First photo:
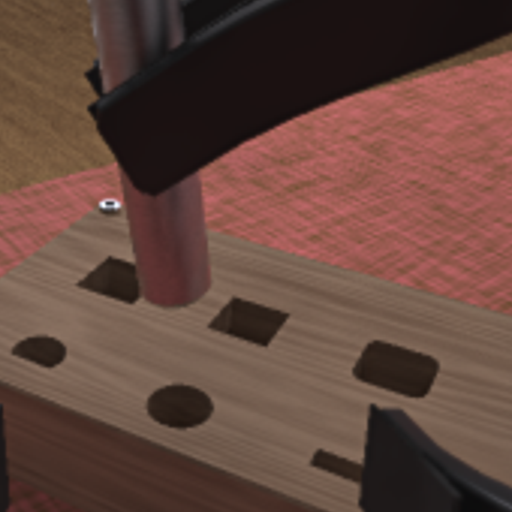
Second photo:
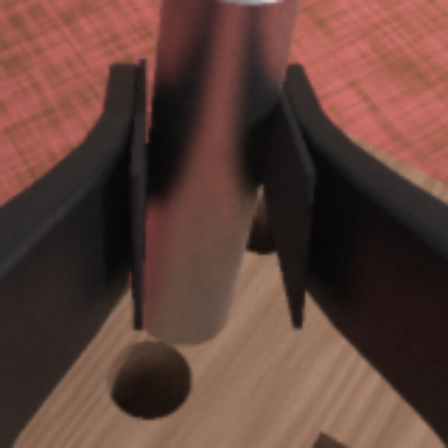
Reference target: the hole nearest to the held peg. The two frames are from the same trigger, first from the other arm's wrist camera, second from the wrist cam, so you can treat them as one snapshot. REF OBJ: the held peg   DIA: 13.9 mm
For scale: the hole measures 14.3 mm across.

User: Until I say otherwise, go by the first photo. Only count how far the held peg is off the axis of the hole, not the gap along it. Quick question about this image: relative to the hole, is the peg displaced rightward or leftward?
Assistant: It's displaced leftward.
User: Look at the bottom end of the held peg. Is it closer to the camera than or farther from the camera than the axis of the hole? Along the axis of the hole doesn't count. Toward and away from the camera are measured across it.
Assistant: Farther
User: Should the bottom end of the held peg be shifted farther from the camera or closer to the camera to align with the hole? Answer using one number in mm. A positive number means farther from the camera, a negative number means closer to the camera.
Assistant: -4.6
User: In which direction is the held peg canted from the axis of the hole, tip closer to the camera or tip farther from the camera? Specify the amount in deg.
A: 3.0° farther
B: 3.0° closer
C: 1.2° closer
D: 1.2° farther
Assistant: B
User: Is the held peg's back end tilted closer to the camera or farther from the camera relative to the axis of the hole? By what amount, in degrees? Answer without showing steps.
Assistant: 3.0° farther
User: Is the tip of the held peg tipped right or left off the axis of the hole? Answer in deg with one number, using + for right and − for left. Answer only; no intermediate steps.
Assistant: 9.9
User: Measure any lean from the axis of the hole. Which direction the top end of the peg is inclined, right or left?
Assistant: It is inclined to the left.
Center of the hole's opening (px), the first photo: (179, 405)
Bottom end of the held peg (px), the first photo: (177, 295)
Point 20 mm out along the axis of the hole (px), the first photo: (184, 327)
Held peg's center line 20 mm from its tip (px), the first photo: (162, 194)
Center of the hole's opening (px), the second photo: (149, 379)
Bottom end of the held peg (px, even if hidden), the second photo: (180, 312)
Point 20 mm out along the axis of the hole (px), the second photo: (147, 331)
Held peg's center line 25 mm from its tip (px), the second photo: (199, 198)
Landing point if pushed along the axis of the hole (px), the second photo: (178, 373)
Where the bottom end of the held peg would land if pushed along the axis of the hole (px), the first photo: (172, 391)
